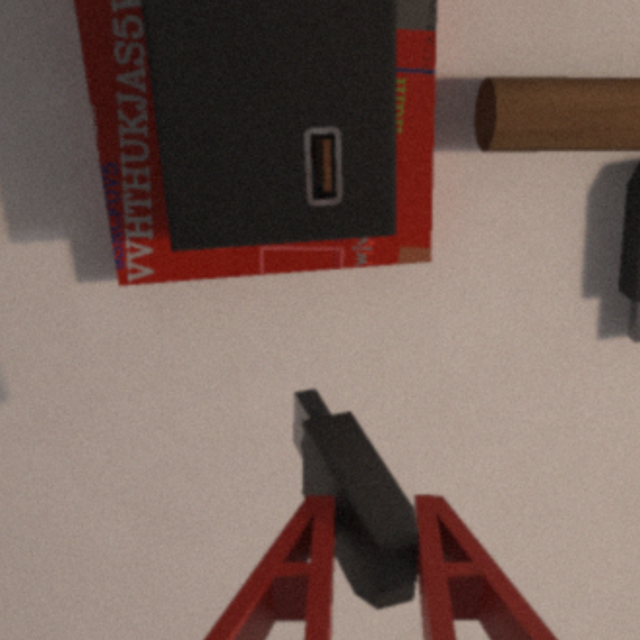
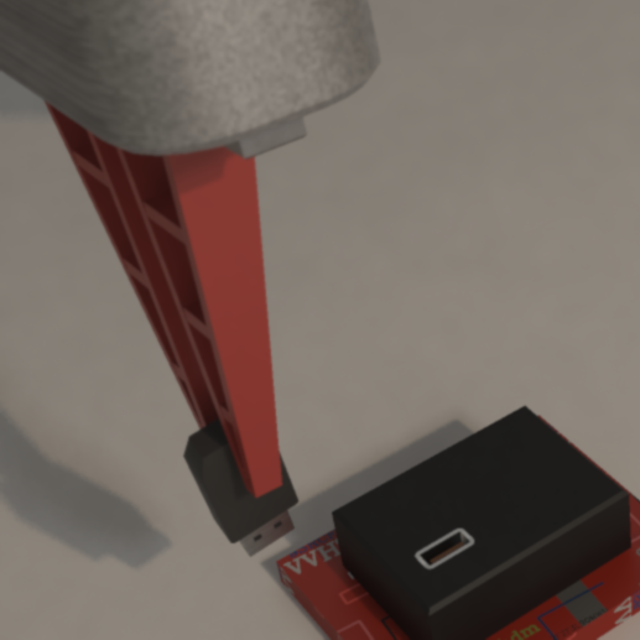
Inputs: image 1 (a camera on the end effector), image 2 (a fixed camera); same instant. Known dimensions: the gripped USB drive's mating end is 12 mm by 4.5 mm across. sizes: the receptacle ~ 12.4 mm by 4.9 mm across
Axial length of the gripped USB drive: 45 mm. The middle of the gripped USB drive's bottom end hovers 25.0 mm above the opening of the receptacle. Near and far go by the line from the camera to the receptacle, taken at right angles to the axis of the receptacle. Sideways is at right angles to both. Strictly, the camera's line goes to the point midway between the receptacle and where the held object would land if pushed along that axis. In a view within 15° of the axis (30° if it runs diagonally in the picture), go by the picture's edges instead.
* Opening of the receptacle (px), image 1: (323, 167)
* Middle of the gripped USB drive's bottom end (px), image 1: (304, 415)
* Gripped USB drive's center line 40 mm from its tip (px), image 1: (385, 556)
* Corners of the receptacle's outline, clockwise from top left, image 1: (309, 134), (335, 132), (337, 198), (312, 200)
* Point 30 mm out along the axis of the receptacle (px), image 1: (351, 206)
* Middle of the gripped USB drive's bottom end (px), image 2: (268, 536)
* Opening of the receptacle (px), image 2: (444, 548)
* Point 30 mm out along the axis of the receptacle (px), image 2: (432, 461)
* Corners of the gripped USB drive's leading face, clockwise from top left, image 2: (240, 544), (285, 515), (295, 528), (250, 557)
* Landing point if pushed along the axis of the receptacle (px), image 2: (286, 608)
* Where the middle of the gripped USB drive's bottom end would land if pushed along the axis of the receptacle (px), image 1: (288, 362)
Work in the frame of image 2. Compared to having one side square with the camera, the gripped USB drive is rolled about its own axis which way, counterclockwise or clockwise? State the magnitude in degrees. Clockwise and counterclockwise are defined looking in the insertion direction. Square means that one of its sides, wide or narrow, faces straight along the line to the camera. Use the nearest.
Counterclockwise, 10°
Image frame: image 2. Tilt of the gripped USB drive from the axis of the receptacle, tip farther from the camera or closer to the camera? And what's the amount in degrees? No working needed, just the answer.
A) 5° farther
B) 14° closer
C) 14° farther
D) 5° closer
C
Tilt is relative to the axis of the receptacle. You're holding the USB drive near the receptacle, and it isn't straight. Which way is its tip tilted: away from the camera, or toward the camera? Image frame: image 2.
away
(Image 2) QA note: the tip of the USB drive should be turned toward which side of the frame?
Left
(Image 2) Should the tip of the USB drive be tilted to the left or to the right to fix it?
The tip should be tilted to the left.
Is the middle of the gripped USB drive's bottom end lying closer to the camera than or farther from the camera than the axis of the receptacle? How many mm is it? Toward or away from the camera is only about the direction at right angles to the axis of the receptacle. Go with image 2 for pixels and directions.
Closer, 7.9 mm
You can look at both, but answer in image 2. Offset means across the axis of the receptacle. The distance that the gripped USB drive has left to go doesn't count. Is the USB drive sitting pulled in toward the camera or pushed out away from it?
Pulled in toward the camera, 7.9 mm.
